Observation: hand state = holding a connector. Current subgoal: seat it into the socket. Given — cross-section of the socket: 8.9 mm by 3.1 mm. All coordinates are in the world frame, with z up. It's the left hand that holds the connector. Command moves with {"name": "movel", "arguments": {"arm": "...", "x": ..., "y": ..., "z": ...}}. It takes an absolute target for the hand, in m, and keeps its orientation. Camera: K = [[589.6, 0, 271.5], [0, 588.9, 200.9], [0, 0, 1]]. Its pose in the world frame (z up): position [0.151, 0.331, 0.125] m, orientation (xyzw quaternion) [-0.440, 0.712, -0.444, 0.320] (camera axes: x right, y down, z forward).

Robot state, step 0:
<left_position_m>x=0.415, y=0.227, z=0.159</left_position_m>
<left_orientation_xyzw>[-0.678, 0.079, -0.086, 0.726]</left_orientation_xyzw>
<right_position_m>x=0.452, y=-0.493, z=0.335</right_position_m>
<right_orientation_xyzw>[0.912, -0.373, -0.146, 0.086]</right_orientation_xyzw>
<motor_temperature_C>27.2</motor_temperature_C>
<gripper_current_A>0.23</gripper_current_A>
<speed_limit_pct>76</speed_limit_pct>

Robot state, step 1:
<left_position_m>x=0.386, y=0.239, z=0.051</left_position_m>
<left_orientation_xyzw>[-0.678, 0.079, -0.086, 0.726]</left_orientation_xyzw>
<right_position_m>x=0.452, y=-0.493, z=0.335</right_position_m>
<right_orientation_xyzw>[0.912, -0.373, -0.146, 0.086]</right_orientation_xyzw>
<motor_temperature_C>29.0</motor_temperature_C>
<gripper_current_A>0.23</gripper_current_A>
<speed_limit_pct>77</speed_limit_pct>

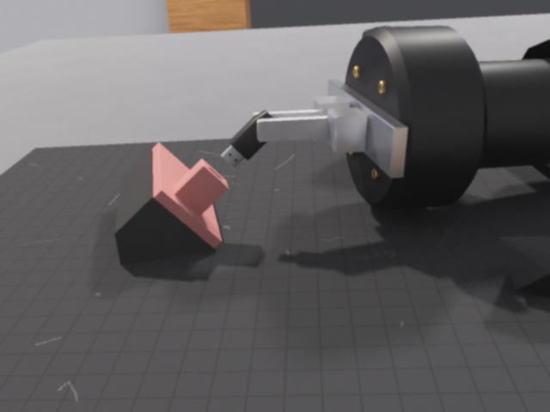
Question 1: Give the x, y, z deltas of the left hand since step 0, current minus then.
x=-0.029, y=0.012, z=-0.108

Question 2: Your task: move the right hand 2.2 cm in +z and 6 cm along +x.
{"name": "movel", "arguments": {"arm": "right", "x": 0.512, "y": -0.493, "z": 0.357}}
